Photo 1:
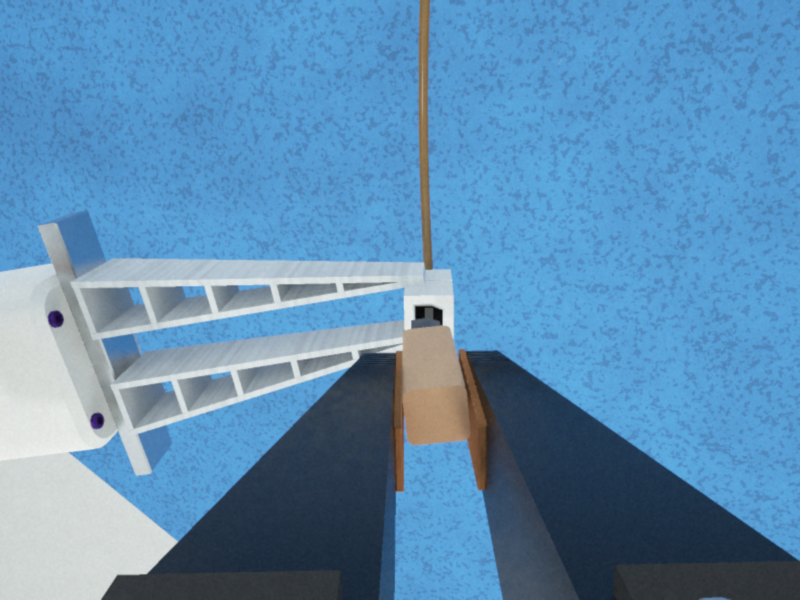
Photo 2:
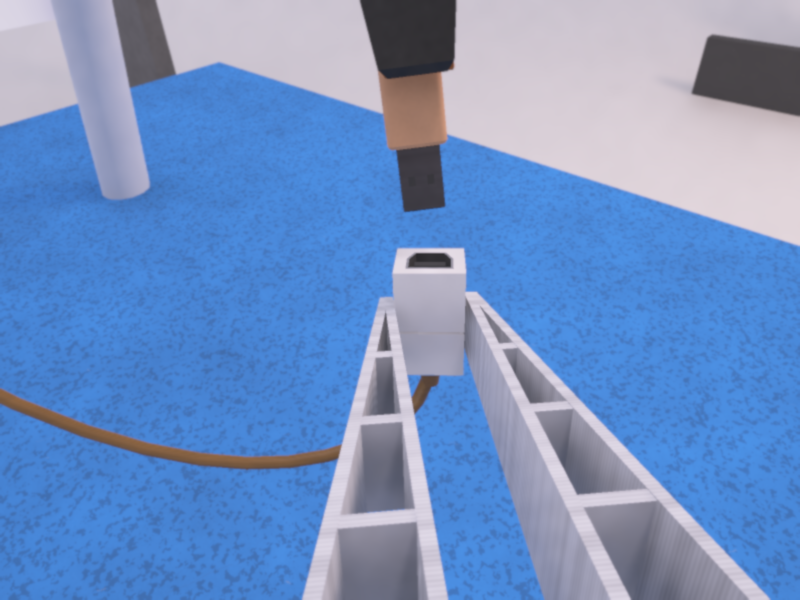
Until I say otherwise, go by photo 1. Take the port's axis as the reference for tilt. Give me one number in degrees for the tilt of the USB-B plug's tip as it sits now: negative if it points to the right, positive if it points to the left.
+2°
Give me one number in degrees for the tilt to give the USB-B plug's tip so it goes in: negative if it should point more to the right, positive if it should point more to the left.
-2°
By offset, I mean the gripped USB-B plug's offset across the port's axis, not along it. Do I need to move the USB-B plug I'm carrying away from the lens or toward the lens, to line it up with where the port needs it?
I need to move it away from the lens.
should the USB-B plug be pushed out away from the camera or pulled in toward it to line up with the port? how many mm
pushed out away from the camera, 1 mm
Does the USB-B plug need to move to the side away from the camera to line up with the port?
Yes
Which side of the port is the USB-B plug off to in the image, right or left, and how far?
Left, 1 mm
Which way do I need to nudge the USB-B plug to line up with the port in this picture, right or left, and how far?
Right, 1 mm
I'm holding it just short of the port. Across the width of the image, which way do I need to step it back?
To the right.
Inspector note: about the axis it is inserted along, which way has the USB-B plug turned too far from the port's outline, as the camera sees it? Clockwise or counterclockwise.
counterclockwise
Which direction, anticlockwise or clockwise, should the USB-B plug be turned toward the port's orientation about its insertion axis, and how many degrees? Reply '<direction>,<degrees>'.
clockwise,5
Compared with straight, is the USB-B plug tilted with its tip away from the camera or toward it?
It's tilted with its tip away from the camera.
